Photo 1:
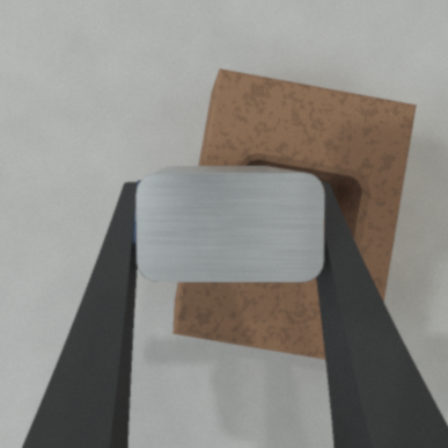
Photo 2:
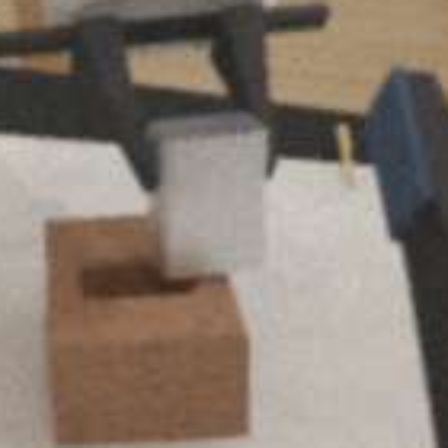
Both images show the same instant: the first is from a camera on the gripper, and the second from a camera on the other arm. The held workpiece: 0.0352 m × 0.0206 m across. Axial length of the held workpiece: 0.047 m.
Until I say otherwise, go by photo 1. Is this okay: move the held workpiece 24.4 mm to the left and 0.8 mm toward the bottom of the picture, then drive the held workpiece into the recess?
No. That move goes the wrong way. Tilt the held workpiece's rear end 3 degrees toward the top of the picture, pivoting on its leading end. Roll it 10 degrees clockwise, as seen from its rear end. Move the held workpiece 24.4 mm to the right and 0.8 mm toward the bottom of the picture. Then guide it straight in.
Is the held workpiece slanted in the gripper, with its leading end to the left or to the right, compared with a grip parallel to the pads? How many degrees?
0 degrees
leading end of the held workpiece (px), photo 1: [218, 202]
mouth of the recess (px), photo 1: [300, 204]
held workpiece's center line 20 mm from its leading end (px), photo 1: [222, 210]
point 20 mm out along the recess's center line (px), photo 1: [320, 208]
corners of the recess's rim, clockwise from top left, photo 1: [245, 156], [366, 178], [354, 251], [233, 230]
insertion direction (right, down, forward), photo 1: [-0.03, 0.02, 1.00]
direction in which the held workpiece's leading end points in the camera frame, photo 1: [0.00, -0.03, 1.00]
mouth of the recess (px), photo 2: [135, 276]
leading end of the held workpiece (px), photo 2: [206, 259]
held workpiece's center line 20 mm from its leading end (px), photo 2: [206, 204]
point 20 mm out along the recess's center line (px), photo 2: [133, 222]
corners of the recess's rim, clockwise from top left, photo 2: [79, 262], [186, 255], [195, 290], [82, 297]
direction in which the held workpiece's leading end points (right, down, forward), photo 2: [0.05, 0.97, 0.26]
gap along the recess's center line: 2.5 mm
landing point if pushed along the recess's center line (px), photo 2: [207, 266]
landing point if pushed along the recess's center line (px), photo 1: [217, 201]
